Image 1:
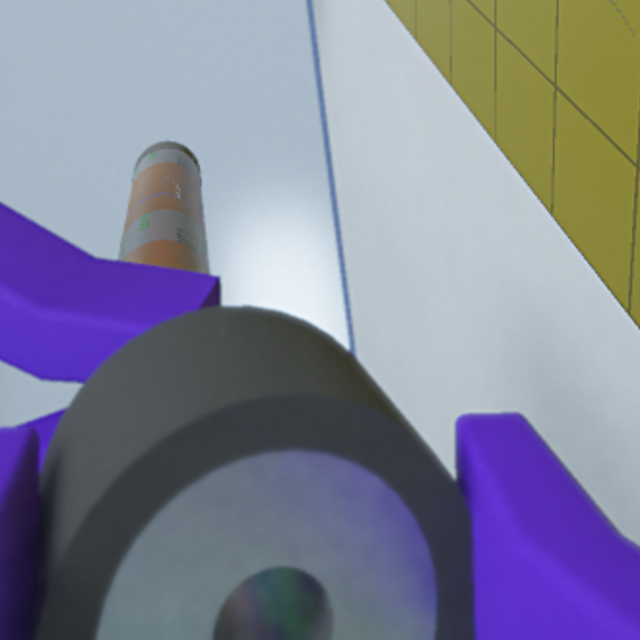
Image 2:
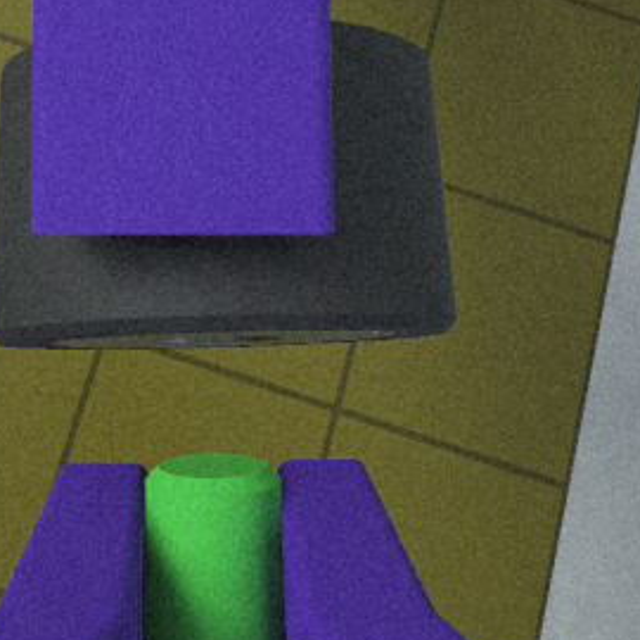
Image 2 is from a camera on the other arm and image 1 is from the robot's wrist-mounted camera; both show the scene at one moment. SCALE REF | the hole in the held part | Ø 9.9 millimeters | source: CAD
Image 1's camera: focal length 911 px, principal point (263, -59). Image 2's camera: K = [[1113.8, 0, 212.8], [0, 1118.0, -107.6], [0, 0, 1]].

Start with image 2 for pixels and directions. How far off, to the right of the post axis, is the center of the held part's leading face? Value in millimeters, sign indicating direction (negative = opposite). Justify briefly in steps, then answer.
Leading end at (222, 340), post at (212, 465)
Gap along the axis ≈ 7.5 mm
Pushed straight on, it lands at (224, 444)
Its miss has a component of 11.3 px to the right
Scale that way ≈ 13.56 px/mm
Offset = 11.3 / 13.56 = 0.8 mm
So: 0.8
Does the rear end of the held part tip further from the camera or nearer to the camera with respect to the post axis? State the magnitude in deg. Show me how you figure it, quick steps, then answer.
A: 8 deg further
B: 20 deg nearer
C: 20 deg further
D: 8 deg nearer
If it were straight, the held part would be seen about 84° from end-on
It's seen about 92° from end-on
Its rear end leans 92 - 84 = 8° further from the camera, so its leading end points nearer to the camera
So: A
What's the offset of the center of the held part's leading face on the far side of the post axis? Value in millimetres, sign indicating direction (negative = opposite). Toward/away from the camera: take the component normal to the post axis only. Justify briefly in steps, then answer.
Image 2: leading end at (222, 340), post at (212, 465)
Image 1: leading end at (221, 486), post at (155, 442)
Let g be the gap along the axis, d the offset away from image 2's camera, and s the offset to the right in image 2
s ≈ 0.8 mm
In image 2 it looks 8.7 mm out along the axis: 0.98 g + 0.2 d = 8.7
In image 1 it looks 6.7 mm across the axis (right is positive): 1.0 d + 0.06 s = 6.7
Solving: g = 7.5 mm, d = 6.7 mm
So: 6.7
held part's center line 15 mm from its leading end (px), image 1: (256, 583)
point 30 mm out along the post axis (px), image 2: (208, 40)
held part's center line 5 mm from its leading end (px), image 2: (221, 272)
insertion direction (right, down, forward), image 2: [0.01, 0.96, -0.27]
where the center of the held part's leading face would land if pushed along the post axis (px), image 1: (218, 446)
